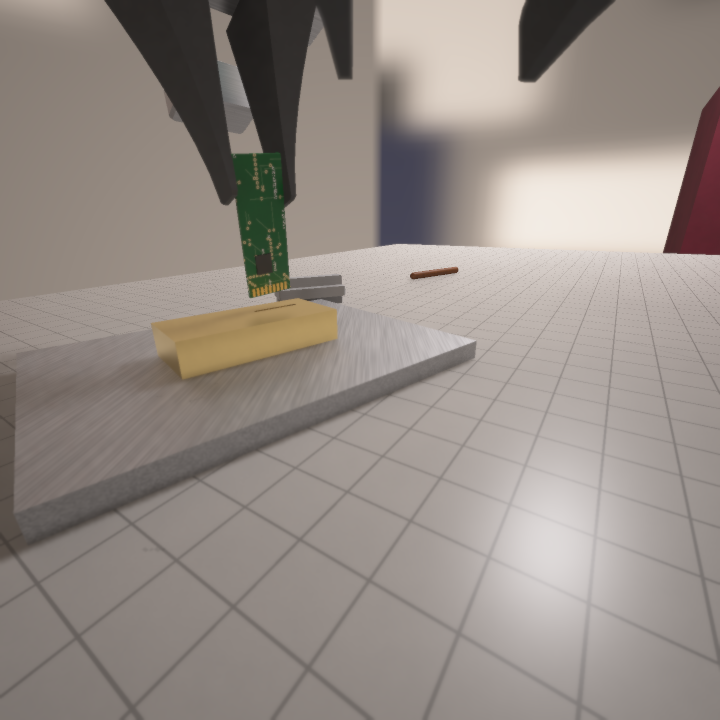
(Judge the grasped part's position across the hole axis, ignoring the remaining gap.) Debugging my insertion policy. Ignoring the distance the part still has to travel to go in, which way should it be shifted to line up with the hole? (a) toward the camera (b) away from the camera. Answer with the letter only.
a

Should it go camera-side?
Yes.

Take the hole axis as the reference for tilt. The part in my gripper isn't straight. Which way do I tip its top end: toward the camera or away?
Away from the camera.

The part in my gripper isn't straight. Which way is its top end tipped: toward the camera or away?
Toward the camera.

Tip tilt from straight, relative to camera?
11° away from the camera.

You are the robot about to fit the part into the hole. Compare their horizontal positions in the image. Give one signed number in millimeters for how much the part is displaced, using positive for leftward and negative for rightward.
+2 mm
